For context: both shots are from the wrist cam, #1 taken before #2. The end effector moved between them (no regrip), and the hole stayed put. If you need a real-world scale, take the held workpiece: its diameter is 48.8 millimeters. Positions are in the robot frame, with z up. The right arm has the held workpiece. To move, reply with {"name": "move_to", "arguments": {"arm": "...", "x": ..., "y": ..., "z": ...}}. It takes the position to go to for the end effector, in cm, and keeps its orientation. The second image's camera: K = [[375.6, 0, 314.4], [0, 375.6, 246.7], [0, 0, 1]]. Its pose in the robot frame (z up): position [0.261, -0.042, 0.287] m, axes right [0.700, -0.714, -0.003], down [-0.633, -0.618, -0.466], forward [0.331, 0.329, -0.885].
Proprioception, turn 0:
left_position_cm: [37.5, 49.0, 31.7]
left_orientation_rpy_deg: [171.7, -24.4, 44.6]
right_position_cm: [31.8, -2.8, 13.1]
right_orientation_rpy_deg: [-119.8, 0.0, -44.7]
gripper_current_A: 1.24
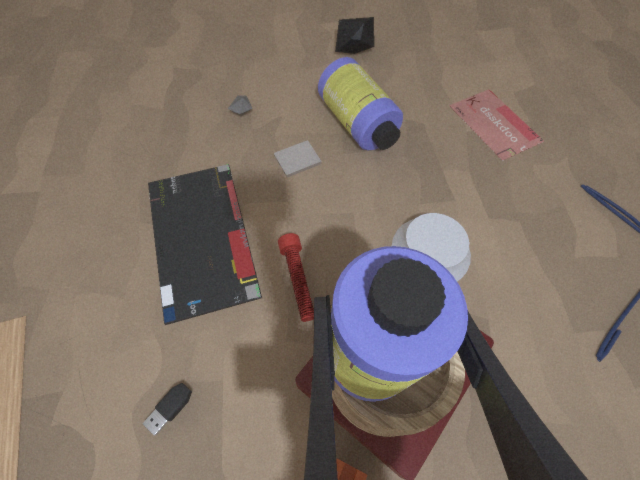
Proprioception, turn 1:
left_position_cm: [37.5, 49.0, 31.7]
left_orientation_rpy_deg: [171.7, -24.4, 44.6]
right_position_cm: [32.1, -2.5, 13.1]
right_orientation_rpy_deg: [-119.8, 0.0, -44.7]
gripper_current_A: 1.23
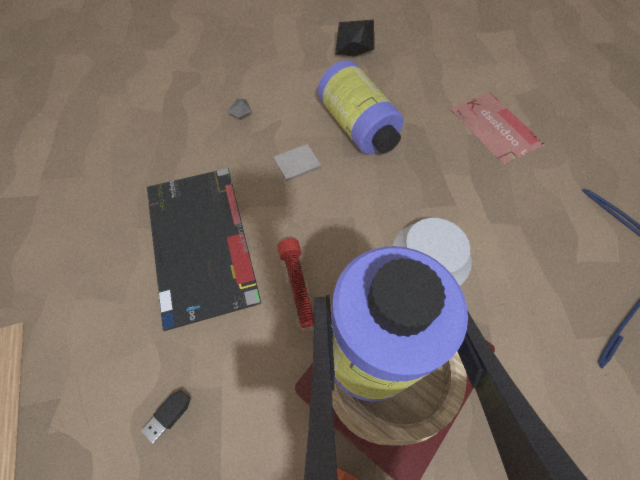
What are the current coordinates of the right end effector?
[32.1, -2.5, 13.1]
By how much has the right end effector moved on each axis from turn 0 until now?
[0.3, 0.3, 0.0]
